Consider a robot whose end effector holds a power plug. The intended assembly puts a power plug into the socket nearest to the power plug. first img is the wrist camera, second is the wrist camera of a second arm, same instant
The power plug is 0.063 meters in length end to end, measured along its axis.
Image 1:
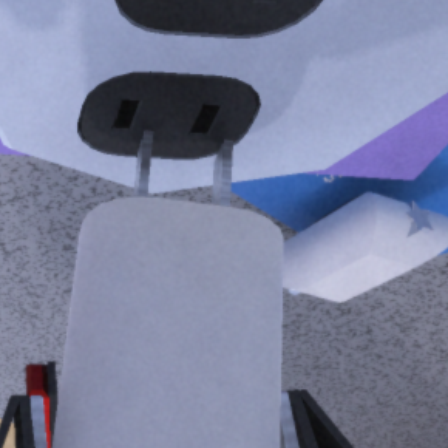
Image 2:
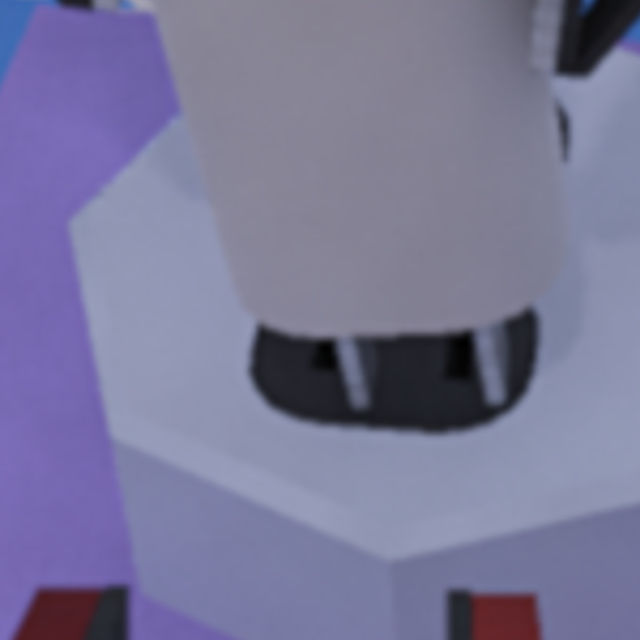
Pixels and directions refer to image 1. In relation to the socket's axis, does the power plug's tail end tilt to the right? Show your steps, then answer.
Tip at (184, 145)
50 mm back along its center line: (162, 431)
If it were straight, that would be at (201, 436)
The difference has a component of 38.4 px to the left
At about 7.31 px/mm, that's 38.4 / 7.31 = 5.3 mm
Its tail end leans asin(5.3 / 50) = 6° that way, so its tip points to the right
So: No
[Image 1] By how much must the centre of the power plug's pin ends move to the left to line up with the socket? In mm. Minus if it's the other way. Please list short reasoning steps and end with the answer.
Tip at (184, 145), socket at (165, 118)
Gap along the axis ≈ 0.9 mm
Pushed straight in, it lands at (184, 140)
Its miss has a component of 17.0 px to the right
Scale that way ≈ 6.4 px/mm
Offset = 17.0 / 6.4 = 2.7 mm
So: 2.7
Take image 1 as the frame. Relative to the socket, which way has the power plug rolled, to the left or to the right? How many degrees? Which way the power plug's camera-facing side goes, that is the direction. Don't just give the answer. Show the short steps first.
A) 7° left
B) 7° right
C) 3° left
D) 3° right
Across its tip, its midline runs from (141, 140) to (228, 150)
Matched to the socket, that would run from (141, 138) to (227, 151)
So it's rolled about 3° to the left
So: C
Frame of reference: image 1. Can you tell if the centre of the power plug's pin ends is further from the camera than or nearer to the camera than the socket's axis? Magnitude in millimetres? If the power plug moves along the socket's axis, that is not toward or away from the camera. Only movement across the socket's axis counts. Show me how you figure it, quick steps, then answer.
Image 1: tip at (184, 145), socket at (165, 118)
Image 2: tip at (432, 383), socket at (395, 344)
Let g be the gap along the axis, d the offset away from image 1's camera, and s the offset to the right in image 1
s ≈ 2.7 mm
In image 1 it looks 4.6 mm out along the axis: 0.8 g + 0.59 d - 0.01 s = 4.6
In image 2 it looks -3.9 mm out along the axis: 0.69 g - 0.72 d + 0.06 s = -3.9
Solving: g = 1.0 mm, d = 6.6 mm
So: 6.6 mm further
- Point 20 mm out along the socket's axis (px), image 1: (171, 226)
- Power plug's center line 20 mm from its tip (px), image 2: (399, 228)
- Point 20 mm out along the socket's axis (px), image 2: (384, 190)
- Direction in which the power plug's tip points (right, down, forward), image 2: [0.12, 0.76, 0.64]
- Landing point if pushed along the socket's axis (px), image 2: (432, 389)
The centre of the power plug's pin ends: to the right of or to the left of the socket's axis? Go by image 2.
Right
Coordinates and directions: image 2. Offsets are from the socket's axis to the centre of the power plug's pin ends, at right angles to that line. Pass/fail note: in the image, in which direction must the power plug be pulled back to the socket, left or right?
Left
